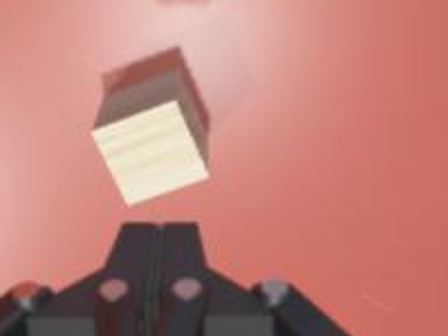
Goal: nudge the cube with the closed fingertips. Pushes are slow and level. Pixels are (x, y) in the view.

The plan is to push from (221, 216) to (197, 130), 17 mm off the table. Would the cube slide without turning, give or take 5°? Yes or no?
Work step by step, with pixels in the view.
In the view, it goes mostly up.
The center of mass is at (153, 134).
The push's line passes right of the center of mass.
Pushing up, right of the center of mass, turns it counterclockwise.
Answer: No
